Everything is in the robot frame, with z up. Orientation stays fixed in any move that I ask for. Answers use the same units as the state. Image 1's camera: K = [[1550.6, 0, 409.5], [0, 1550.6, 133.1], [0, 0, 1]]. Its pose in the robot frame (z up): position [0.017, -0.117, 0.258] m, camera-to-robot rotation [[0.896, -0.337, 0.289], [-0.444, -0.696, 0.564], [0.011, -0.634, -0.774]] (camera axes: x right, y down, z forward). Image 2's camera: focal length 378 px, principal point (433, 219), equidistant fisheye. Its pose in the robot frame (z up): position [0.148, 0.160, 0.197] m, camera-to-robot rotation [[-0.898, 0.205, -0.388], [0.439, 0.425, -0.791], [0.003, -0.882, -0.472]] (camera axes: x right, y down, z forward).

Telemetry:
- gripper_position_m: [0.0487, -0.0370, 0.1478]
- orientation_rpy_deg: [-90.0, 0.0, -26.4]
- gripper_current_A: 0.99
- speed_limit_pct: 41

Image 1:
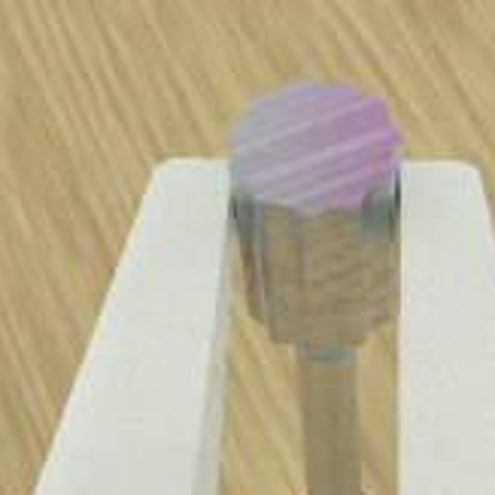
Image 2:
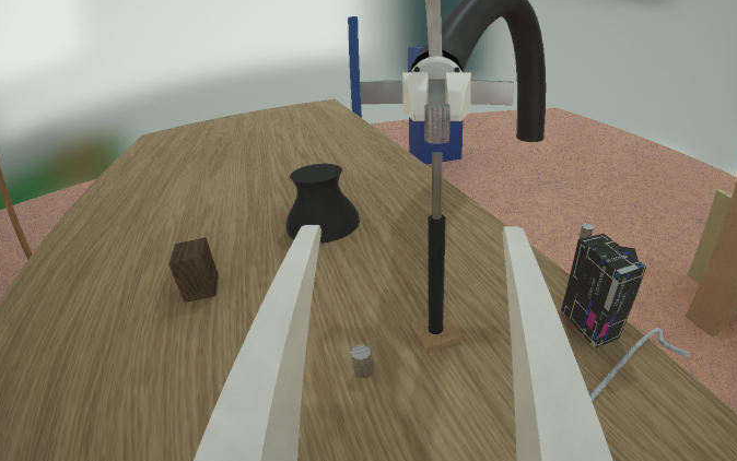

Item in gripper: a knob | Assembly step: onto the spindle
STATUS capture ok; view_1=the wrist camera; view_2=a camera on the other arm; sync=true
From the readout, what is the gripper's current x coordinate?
0.0487
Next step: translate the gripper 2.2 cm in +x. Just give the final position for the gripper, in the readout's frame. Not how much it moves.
[0.0707, -0.0370, 0.1478]
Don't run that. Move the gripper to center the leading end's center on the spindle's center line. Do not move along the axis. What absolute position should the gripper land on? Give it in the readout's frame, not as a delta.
[0.0487, -0.0370, 0.1478]
